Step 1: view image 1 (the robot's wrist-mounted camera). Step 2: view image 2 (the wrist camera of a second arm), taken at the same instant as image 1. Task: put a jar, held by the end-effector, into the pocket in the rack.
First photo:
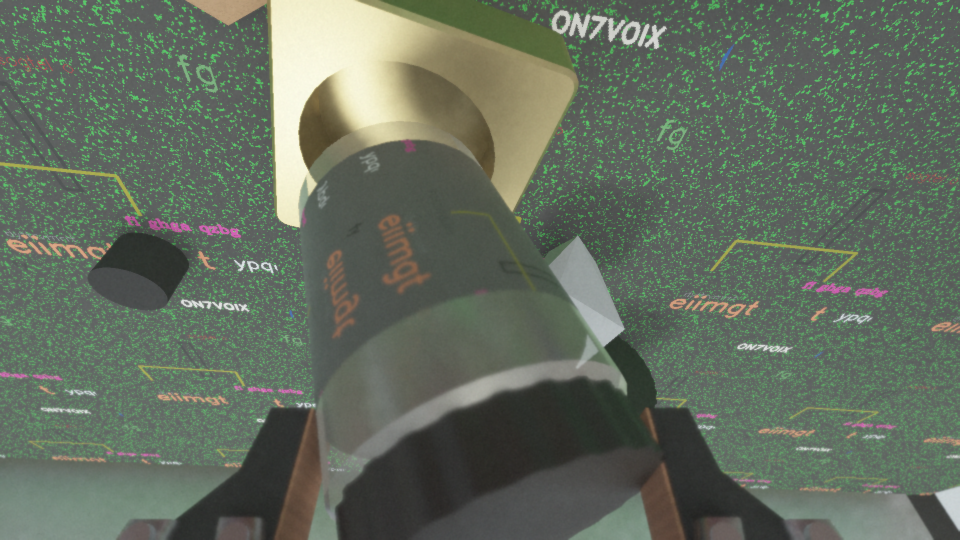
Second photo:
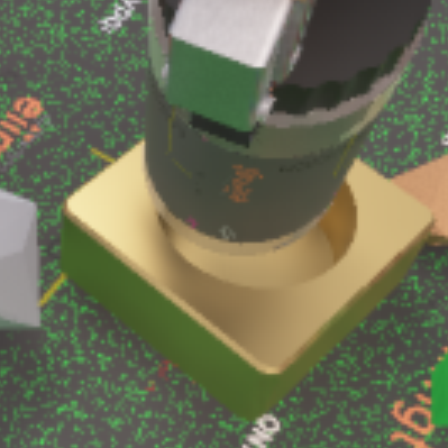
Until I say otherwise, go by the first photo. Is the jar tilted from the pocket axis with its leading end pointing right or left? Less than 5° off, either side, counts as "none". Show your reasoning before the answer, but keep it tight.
Leading end at x=396, y=206
50 mm back along its center line: x=437, y=317
If it were straight, that would be at x=370, y=334
The difference has a component of 60.9 px right
At about 3.96 px/mm, that's 60.9 / 3.96 = 15.4 mm
Its tail end leans asin(15.4 / 50) = 18° that way, so its leading end points left
So: left

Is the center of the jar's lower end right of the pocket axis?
yes

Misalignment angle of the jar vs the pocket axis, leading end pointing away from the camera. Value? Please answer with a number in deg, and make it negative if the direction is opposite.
9

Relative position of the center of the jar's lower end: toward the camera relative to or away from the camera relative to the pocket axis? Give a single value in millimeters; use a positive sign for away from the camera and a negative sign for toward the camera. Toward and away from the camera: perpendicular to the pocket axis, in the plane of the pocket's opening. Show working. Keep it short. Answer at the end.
The first photo: leading end at x=396, y=206, pocket at x=399, y=159
The second photo: leading end at x=241, y=163, pocket at x=256, y=205
Let g be the gap along the axis, d the offset away from the first photo's camera, and s the offset to the right in the first photo
s ≈ 2.5 mm
In the first photo it looks 14.9 mm out along the axis: 0.58 g + 0.82 d - 0.01 s = 14.9
In the second photo it looks -8.4 mm across the axis (right is positive): -0.91 d - 0.42 s = -8.4
Solving: g = 14.3 mm, d = 8.1 mm
So: 8.1
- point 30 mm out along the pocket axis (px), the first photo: x=385, y=218
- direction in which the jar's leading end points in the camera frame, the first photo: [-0.34, -0.66, 0.67]
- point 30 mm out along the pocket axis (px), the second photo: x=278, y=135
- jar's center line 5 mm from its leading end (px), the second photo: x=243, y=156
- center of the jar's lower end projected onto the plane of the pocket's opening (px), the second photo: x=232, y=195
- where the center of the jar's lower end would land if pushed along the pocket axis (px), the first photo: x=402, y=179

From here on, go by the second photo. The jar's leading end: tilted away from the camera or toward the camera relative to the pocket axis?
away

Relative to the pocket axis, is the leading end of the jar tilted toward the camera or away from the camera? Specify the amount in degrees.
away, 20°
